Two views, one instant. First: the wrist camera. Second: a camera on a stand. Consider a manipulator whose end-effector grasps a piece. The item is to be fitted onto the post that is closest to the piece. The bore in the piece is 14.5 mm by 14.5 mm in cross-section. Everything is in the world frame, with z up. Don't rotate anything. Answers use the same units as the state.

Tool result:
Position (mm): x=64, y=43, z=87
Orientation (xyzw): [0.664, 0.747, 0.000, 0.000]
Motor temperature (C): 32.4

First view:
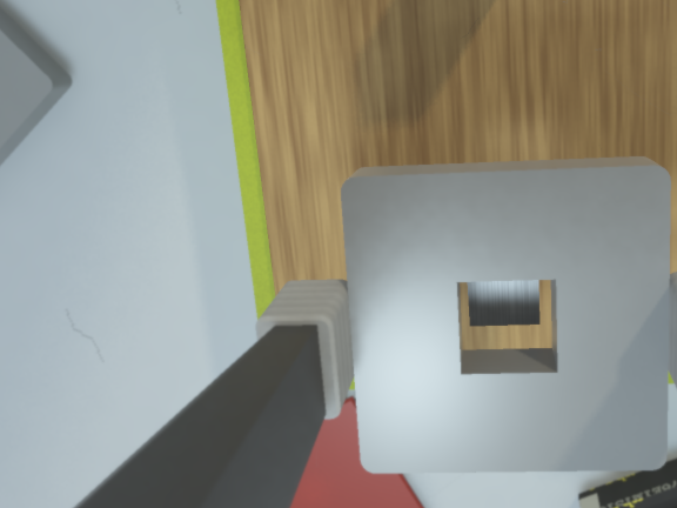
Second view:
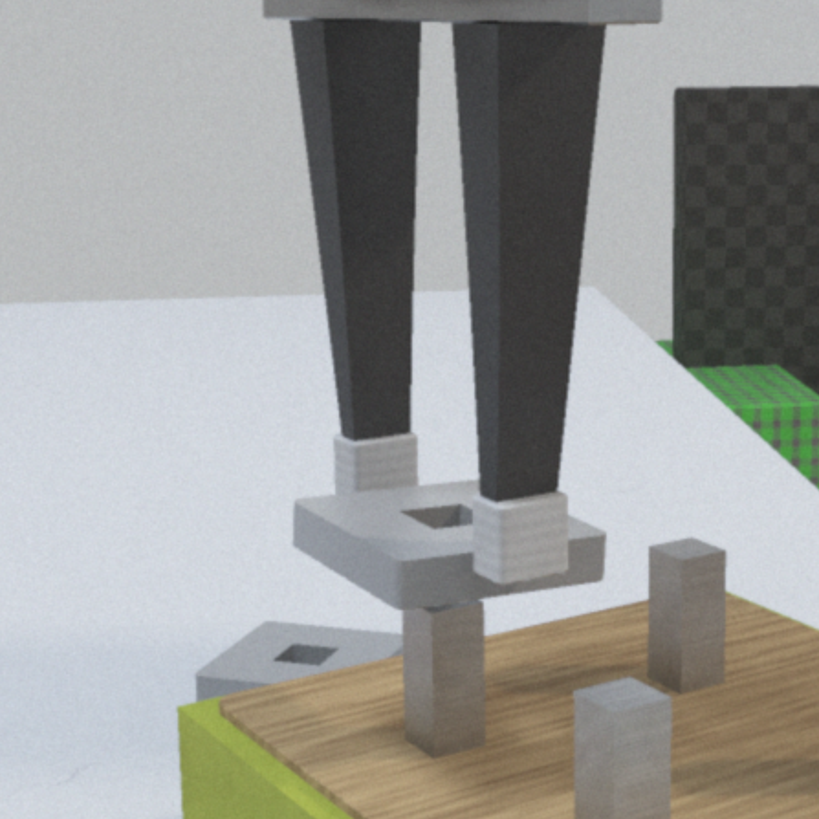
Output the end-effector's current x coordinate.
64
